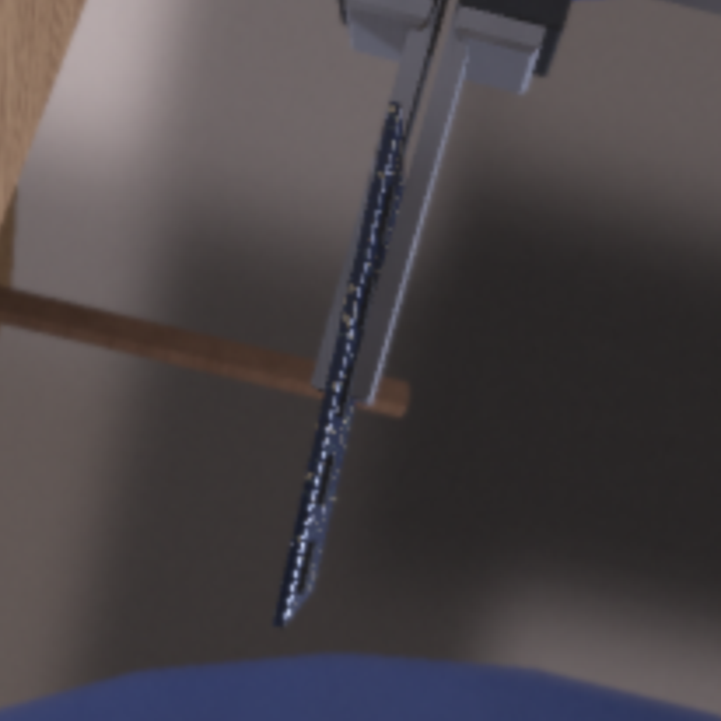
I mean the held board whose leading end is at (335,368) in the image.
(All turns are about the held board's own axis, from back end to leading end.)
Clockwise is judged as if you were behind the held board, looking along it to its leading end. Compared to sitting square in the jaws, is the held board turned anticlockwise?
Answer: No

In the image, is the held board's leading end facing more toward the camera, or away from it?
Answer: Toward

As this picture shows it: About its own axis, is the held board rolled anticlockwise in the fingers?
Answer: Yes

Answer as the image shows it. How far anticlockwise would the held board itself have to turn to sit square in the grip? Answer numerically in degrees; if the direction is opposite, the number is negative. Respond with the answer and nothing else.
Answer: -2.9
